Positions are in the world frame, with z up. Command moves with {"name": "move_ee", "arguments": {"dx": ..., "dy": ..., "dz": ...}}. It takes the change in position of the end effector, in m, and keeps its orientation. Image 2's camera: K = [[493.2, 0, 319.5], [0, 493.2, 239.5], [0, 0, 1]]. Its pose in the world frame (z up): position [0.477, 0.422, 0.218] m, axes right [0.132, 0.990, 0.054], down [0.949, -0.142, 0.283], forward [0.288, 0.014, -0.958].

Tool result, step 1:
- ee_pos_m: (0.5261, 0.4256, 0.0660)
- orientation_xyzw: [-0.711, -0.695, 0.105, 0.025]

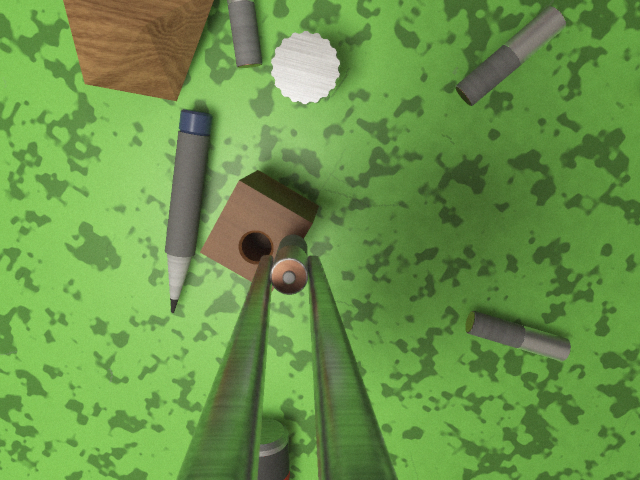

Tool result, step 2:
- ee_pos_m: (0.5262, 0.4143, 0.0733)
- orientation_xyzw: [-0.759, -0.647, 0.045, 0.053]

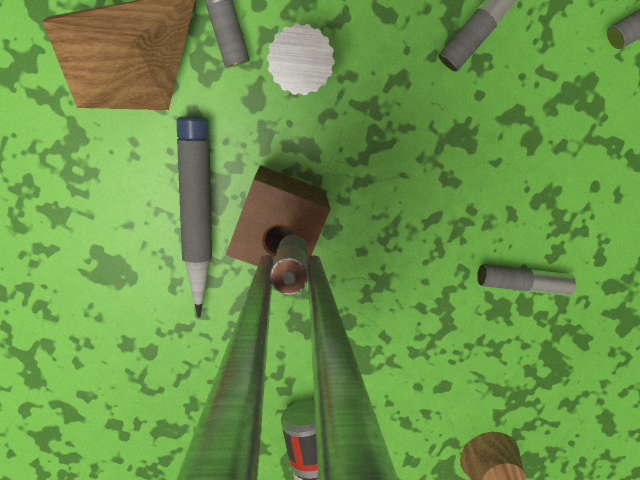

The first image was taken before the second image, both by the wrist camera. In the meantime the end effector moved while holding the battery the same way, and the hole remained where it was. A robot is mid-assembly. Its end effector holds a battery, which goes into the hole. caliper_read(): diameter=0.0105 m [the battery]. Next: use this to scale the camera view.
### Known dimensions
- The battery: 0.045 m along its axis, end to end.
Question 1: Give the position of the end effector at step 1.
(0.5261, 0.4256, 0.0660)
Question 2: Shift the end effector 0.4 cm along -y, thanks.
{"name": "move_ee", "arguments": {"dx": 0.0000, "dy": -0.0040, "dz": 0.0000}}
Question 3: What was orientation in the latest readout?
[-0.759, -0.647, 0.045, 0.053]
